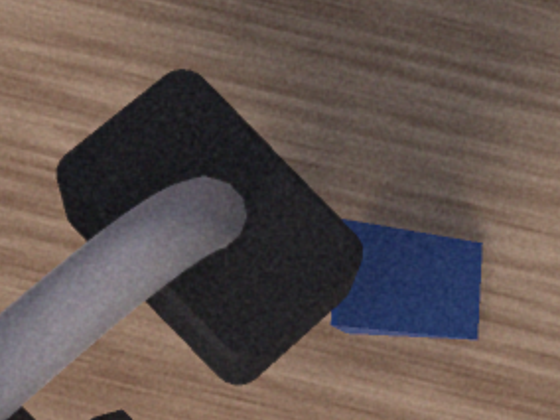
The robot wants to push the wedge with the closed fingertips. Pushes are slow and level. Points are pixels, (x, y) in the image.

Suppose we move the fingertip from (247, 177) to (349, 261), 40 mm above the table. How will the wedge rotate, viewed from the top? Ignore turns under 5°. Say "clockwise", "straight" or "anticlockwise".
straight
